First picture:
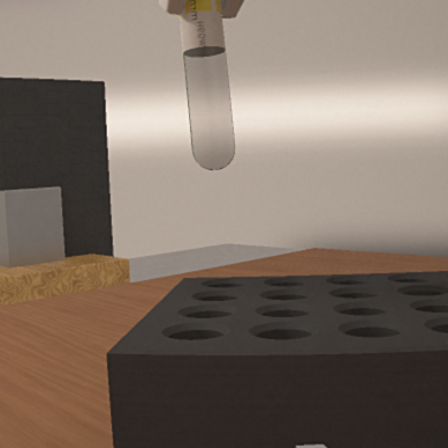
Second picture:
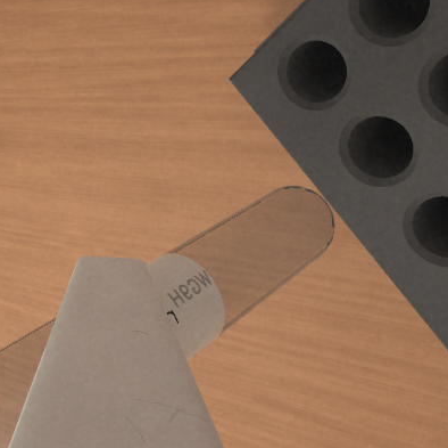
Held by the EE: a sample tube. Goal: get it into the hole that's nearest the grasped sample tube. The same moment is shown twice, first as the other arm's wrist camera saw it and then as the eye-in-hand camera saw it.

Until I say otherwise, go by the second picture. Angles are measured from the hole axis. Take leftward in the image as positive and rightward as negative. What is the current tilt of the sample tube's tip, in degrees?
-4°
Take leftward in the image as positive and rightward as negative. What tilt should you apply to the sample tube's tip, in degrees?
4°
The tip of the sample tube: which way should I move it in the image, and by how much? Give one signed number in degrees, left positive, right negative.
4°
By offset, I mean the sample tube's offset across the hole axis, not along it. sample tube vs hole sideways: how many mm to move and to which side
2.3 mm, left
